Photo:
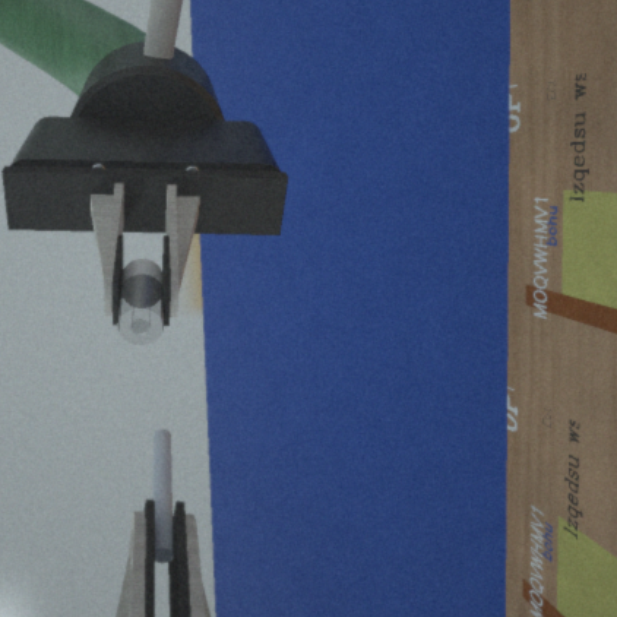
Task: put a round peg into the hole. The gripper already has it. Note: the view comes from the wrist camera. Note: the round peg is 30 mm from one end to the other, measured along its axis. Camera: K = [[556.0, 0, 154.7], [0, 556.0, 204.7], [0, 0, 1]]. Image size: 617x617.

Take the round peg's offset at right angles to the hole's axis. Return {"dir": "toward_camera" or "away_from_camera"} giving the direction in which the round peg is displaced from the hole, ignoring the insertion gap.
{"dir": "away_from_camera"}

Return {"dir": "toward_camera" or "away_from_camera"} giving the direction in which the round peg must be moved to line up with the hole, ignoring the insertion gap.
{"dir": "toward_camera"}

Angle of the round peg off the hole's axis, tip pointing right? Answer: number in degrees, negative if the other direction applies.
1

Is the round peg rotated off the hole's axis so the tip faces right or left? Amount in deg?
right, 1°

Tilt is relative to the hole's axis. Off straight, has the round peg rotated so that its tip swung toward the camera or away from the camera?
Away from the camera
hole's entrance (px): (140, 327)
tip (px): (162, 435)
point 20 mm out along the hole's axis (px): (138, 383)
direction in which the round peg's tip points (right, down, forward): [0.01, -0.36, 0.93]
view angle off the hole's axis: 39°
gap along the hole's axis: 21.3 mm
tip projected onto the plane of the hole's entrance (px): (161, 372)
